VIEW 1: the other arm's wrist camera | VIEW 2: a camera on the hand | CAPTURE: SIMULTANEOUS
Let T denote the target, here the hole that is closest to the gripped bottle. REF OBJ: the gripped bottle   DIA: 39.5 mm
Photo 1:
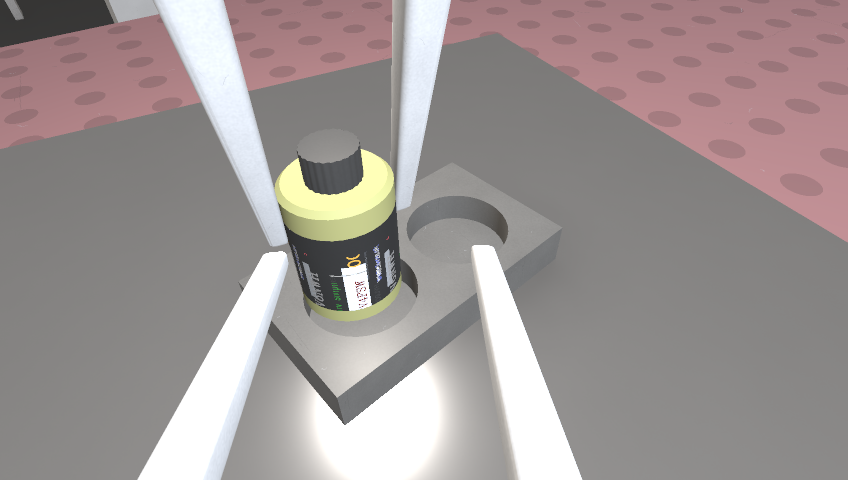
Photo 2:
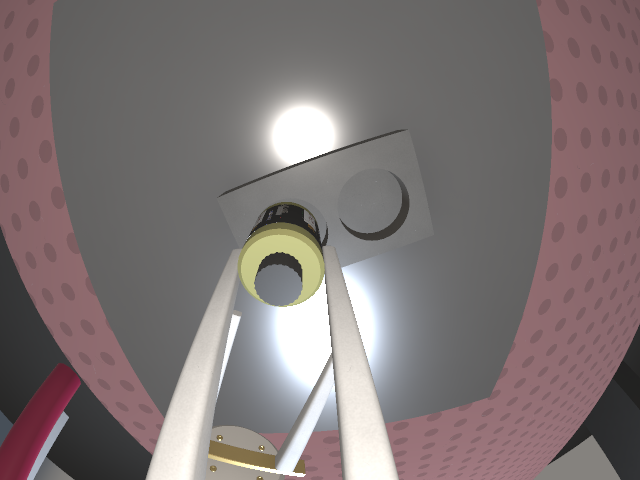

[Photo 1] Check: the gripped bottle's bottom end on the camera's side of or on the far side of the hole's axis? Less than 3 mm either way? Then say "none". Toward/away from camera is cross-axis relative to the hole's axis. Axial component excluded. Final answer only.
none
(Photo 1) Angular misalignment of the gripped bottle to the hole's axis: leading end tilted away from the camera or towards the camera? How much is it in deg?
0 degrees
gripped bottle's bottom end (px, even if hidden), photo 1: (353, 285)
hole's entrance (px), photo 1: (361, 289)
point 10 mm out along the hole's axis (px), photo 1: (358, 272)
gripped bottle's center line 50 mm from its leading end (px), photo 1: (335, 186)
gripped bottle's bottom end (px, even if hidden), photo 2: (286, 232)
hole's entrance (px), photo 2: (291, 234)
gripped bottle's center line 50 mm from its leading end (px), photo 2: (281, 268)
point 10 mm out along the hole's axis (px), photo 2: (290, 240)
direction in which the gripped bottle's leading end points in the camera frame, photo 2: [-0.02, -0.36, 0.93]
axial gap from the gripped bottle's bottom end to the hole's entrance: 1.6 mm
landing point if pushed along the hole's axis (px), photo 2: (287, 231)
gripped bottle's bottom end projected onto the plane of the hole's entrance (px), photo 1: (353, 287)
